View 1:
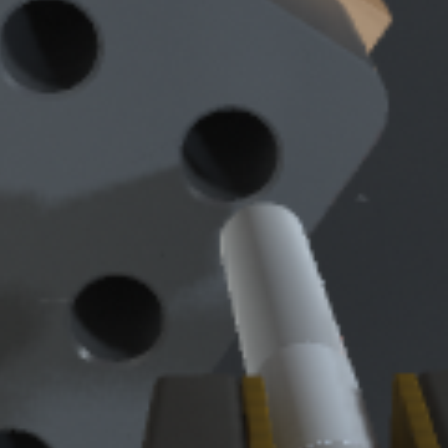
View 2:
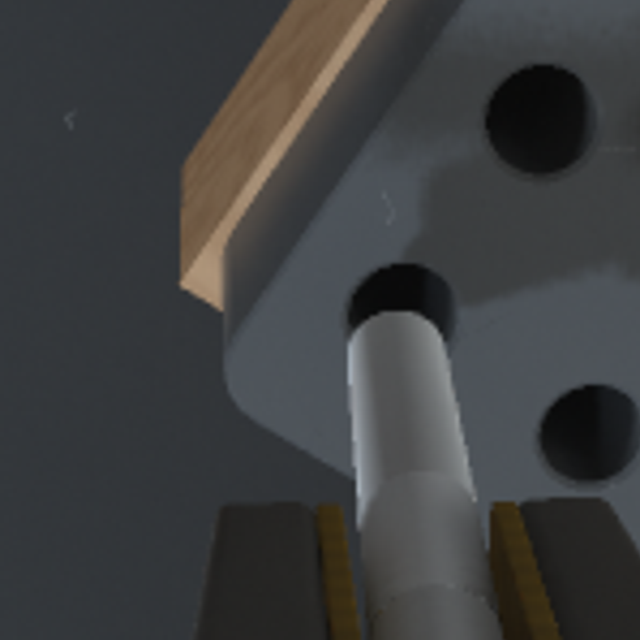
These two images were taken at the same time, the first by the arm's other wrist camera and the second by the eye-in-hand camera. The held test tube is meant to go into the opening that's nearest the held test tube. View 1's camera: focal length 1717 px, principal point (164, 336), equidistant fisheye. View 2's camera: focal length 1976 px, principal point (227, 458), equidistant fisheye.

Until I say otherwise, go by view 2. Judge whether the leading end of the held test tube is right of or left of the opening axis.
left
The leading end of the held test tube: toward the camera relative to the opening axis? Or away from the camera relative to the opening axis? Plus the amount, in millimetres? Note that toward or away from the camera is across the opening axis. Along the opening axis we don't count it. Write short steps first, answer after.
View 2: tip at (395, 353), opening at (403, 317)
View 1: tip at (261, 240), opening at (229, 157)
Let g be the gap along the axis, d the offset away from view 2's camera, and s the offset to the right in view 2
s ≈ -1.6 mm
In view 2 it looks 2.9 mm out along the axis: 0.36 g + 0.93 d + 0.01 s = 2.9
In view 1 it looks 9.1 mm out along the axis: 0.32 g - 0.94 d + 0.11 s = 9.1
Solving: g = 17.9 mm, d = -3.8 mm
=> 3.8 mm toward
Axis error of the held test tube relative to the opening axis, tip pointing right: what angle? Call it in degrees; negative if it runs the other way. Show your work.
Tip at (395, 353)
50 mm back along its center line: (432, 618)
If it were straight, that would be at (460, 620)
The difference has a component of 26.6 px left
At about 14.39 px/mm, that's 26.6 / 14.39 = 1.8 mm
Its rear end leans asin(1.8 / 50) = 2° that way, so its tip points right
=> +2
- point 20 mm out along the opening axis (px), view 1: (239, 219)
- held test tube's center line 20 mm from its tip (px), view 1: (283, 317)
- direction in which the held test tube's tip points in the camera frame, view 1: [-0.05, -0.42, 0.91]
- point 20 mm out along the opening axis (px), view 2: (424, 394)
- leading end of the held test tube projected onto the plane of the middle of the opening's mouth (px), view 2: (379, 287)
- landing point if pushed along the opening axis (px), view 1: (251, 183)
